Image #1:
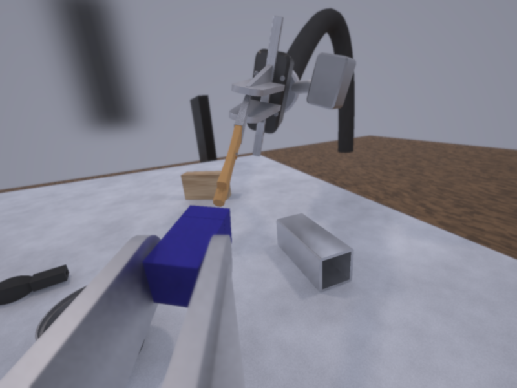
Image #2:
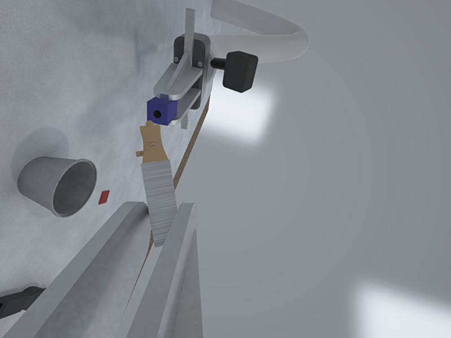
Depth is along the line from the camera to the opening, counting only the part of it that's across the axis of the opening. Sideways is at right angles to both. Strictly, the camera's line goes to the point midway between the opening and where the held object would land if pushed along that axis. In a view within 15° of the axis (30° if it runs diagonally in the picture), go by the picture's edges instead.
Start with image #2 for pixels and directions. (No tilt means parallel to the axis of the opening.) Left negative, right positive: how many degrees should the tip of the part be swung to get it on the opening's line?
21°
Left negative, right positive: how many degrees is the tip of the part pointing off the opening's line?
-21°
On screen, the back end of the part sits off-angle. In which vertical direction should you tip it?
Up
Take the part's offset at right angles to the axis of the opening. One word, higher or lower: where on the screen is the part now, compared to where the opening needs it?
lower
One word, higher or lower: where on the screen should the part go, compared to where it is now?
higher
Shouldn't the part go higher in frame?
Yes
